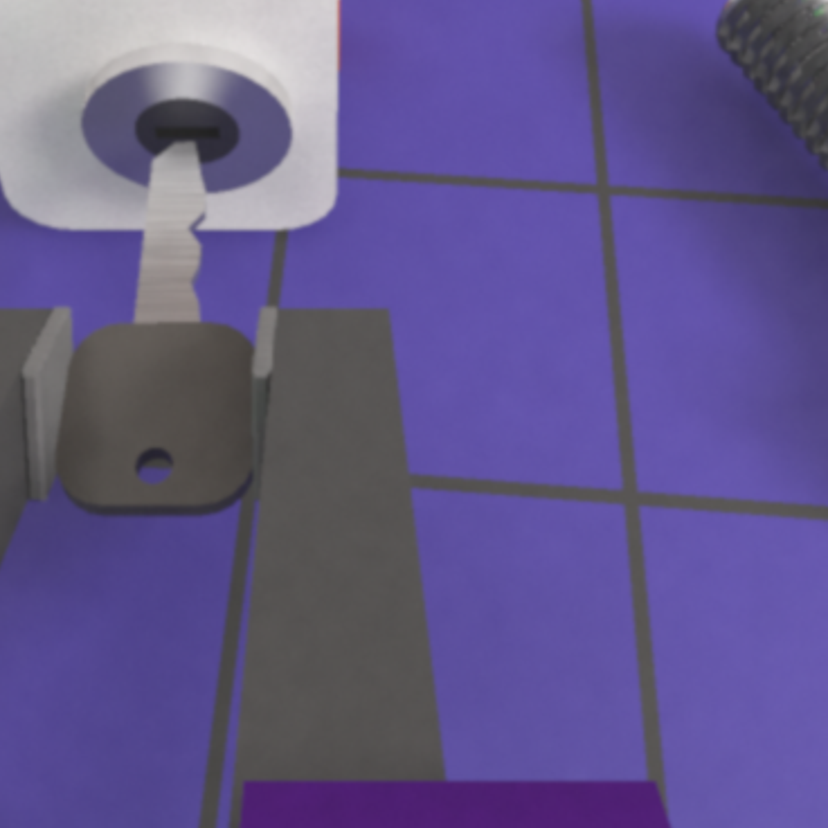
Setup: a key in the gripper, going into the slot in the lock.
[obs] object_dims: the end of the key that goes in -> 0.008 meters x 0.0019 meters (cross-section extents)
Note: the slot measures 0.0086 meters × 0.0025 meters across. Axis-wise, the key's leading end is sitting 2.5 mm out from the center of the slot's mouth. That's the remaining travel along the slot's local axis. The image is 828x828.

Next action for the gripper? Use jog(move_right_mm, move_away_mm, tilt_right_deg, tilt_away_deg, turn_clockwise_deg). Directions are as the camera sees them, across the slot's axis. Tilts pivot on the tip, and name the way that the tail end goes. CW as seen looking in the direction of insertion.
jog(0.0, 0.0, 0, 0, 0)
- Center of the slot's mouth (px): [187, 132]
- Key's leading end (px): [186, 146]
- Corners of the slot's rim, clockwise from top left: [154, 126], [219, 126], [220, 138], [156, 138]
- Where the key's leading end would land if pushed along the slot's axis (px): [187, 132]
